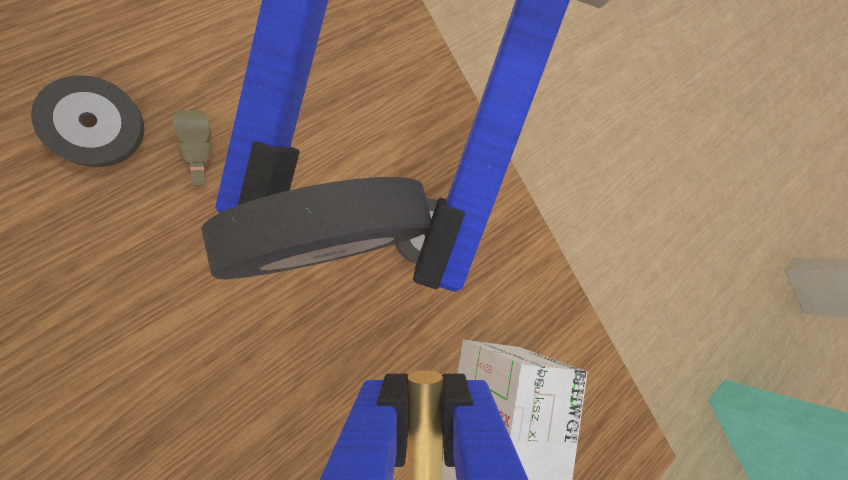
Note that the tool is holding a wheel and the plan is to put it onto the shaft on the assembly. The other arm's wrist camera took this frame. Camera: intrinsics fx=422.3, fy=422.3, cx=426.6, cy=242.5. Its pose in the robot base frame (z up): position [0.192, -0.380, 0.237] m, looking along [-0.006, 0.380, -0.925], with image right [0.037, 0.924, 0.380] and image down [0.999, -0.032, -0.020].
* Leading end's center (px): [329, 254]
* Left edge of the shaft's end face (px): [408, 377]
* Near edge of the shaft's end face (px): [427, 383]
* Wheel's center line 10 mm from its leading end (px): [321, 218]
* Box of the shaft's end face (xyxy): [408, 370, 442, 383]
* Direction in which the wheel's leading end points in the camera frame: [0.24, 0.97, -0.06]
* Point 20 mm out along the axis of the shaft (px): [425, 305]
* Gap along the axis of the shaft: 34.3 mm
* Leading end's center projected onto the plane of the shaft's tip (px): [332, 378]
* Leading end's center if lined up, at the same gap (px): [425, 253]
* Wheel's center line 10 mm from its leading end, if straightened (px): [329, 216]

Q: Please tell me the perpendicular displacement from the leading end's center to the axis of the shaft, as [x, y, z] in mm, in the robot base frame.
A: [0.8, 24.0, 8.6]

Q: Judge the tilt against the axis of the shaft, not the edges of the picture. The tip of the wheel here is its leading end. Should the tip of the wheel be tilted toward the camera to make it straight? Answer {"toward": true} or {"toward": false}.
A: {"toward": false}

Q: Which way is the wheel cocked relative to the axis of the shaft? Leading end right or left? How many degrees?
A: Right, 12.9 degrees

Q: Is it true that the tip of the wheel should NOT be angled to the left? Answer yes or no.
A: no

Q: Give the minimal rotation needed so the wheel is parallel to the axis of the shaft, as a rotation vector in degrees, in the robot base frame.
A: [-1, 13, -10]

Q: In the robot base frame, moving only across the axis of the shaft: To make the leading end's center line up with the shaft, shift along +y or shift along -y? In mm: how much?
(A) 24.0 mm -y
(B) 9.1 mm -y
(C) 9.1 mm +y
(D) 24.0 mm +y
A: D
